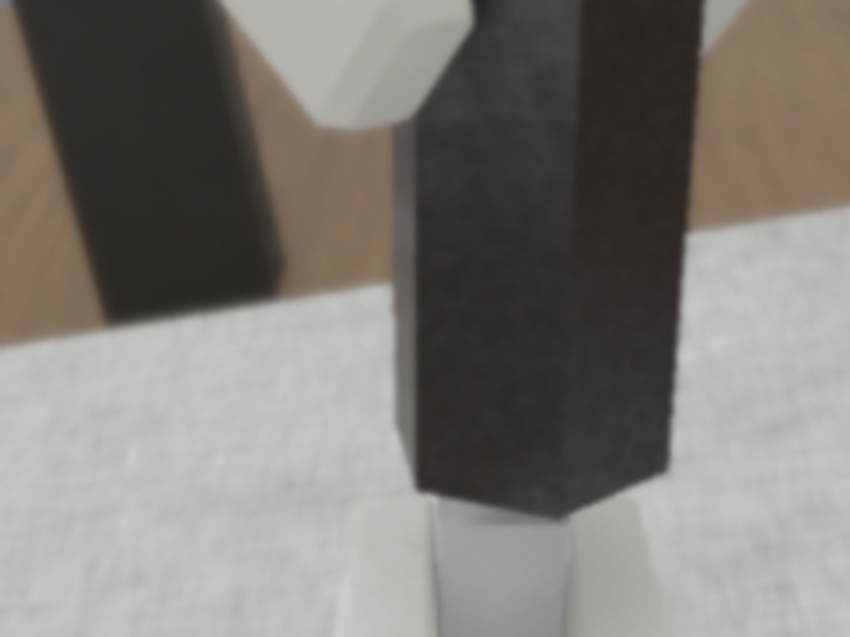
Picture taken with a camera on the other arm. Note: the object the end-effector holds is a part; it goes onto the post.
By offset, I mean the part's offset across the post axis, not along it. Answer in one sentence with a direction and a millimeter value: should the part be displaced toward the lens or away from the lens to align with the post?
It should be displaced 4.0 mm away from the lens.
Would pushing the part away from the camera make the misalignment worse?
No
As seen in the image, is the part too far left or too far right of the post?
Too far right
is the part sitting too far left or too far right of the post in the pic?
too far right
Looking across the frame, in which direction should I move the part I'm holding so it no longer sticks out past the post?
To the left.
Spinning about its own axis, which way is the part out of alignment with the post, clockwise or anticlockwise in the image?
It's out anticlockwise.
